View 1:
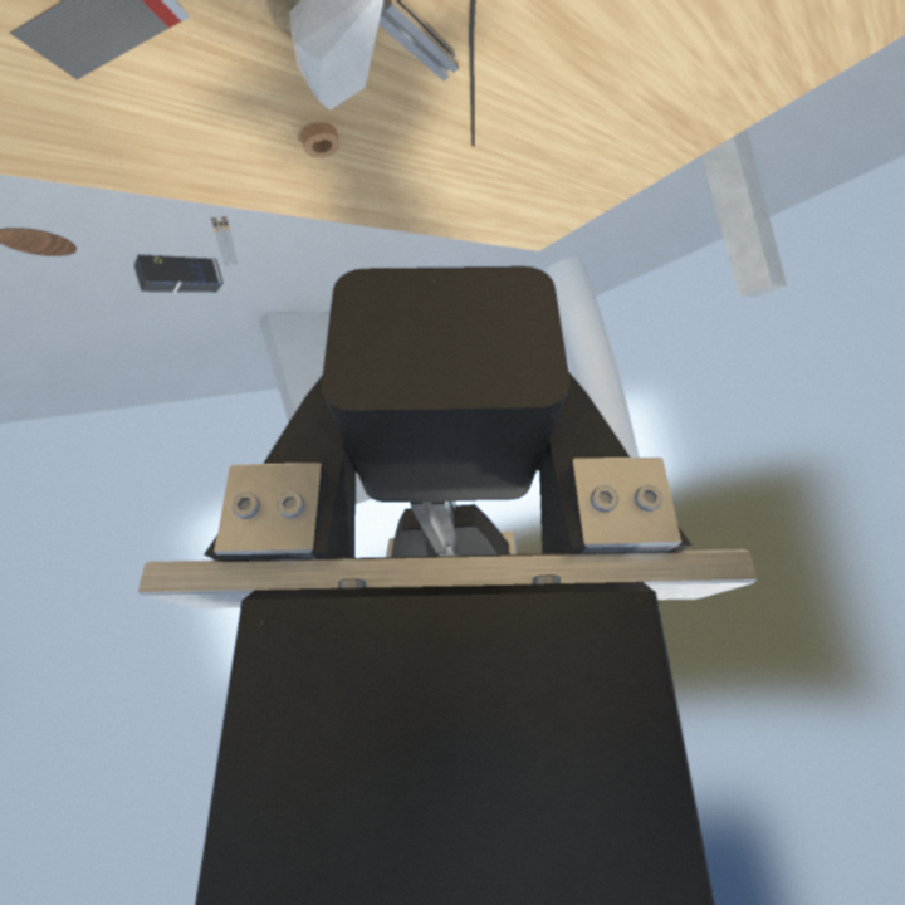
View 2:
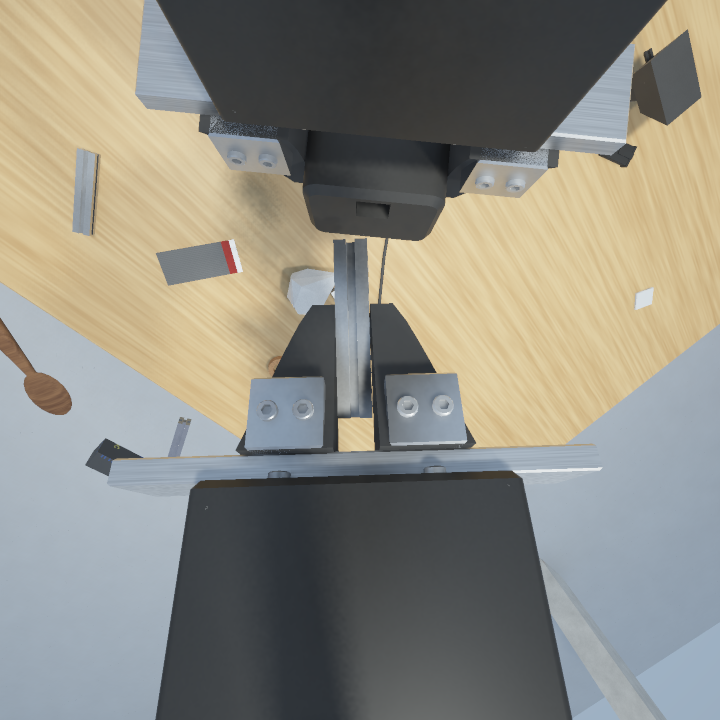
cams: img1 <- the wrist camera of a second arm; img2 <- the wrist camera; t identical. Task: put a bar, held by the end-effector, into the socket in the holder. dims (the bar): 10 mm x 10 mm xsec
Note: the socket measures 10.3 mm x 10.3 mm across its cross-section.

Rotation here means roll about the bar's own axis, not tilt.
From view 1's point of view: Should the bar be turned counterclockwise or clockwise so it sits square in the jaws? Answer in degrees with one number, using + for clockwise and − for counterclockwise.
-4

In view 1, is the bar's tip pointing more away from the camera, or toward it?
Toward

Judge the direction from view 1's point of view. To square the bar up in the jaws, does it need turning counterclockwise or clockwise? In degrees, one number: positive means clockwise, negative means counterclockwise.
-4
